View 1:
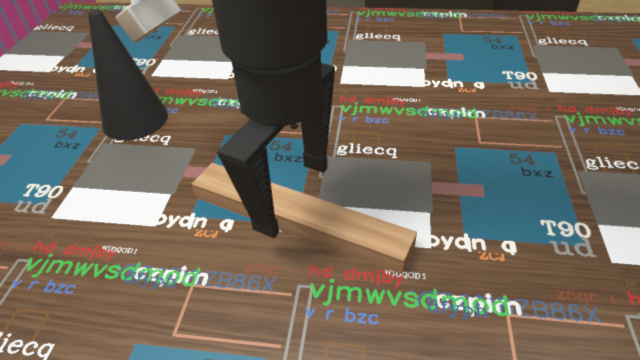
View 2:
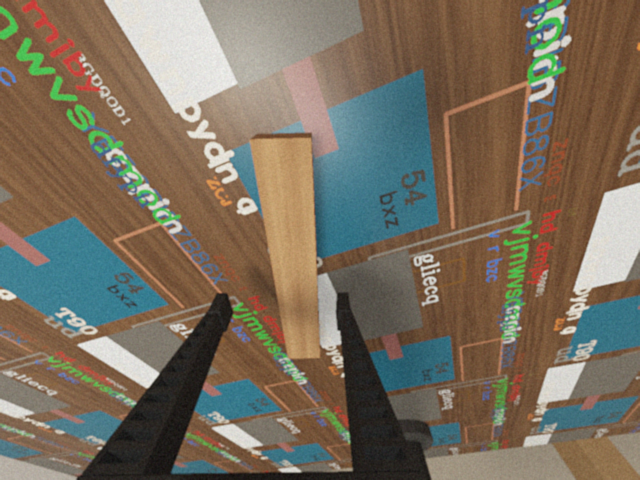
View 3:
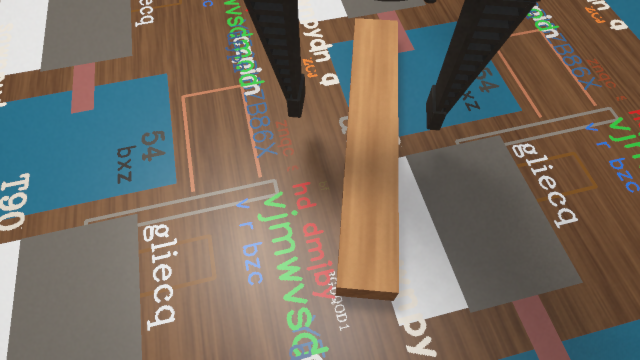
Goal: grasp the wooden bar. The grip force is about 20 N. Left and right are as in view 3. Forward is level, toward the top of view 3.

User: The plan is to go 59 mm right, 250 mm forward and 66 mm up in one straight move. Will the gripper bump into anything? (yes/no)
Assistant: yes
